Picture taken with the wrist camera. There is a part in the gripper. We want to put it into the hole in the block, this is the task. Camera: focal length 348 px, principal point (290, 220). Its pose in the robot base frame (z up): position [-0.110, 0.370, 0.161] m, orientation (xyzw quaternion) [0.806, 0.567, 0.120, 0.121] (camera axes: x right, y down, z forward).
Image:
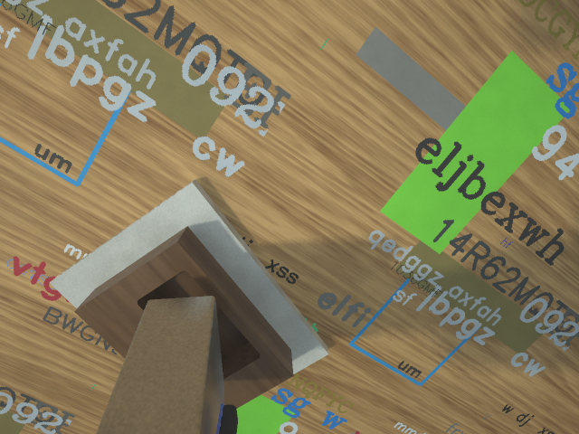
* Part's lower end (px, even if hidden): (189, 349)
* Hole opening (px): (201, 330)
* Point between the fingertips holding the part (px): (181, 411)
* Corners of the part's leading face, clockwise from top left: (148, 300), (214, 295), (223, 390), (167, 396)
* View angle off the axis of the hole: 38°
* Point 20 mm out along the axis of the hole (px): (192, 361)
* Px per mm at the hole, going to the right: 2.2
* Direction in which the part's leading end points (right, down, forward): [-0.12, -0.42, 0.90]
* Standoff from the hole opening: 10 mm
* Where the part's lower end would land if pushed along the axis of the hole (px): (193, 334)
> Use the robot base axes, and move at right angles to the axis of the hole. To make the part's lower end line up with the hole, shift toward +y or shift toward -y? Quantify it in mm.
+y, 4 mm
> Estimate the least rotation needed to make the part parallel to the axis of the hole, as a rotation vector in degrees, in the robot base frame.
[2, -7, 0]
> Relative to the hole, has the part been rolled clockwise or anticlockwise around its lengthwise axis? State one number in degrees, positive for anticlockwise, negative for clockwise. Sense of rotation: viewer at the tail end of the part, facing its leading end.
-34
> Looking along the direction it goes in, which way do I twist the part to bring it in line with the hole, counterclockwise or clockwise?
Twist it 34° counterclockwise.
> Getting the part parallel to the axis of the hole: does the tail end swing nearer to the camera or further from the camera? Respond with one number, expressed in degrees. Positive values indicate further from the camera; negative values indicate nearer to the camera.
-4
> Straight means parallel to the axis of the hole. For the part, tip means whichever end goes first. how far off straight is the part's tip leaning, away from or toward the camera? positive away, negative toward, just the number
-4°
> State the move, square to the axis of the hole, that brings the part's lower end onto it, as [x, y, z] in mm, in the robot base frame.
[-1.0, 4.1, 0.0]
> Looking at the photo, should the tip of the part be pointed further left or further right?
It should be pointed further right.
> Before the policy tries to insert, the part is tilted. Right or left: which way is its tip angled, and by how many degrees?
Left, 5 degrees
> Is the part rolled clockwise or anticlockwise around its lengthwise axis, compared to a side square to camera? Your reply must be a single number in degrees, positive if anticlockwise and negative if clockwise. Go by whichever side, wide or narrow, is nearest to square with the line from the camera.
14
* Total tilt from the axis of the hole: 7°
